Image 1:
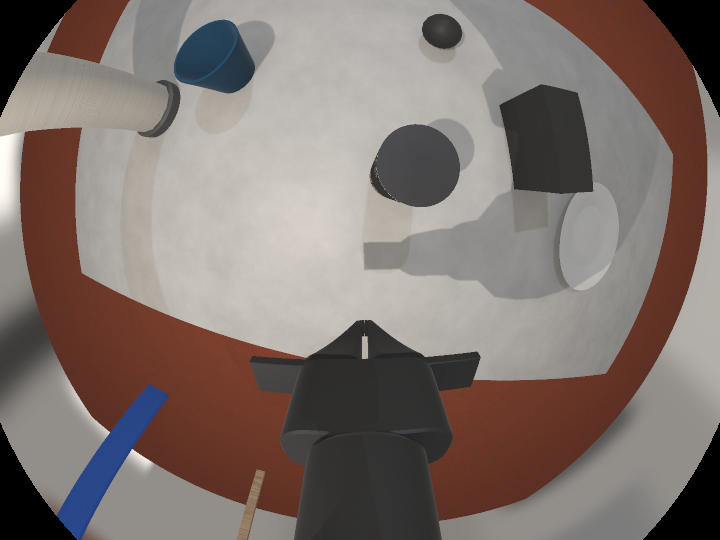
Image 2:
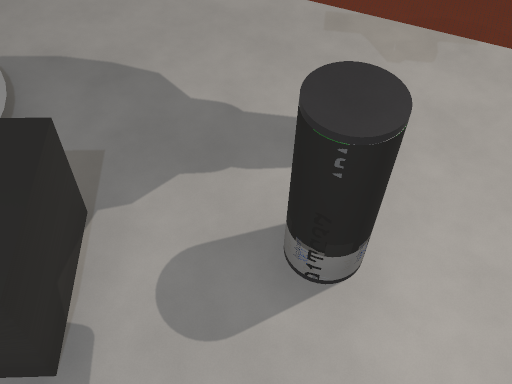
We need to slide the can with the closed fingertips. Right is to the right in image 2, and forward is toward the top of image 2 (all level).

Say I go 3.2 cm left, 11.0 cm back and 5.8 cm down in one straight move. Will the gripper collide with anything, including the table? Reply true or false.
true
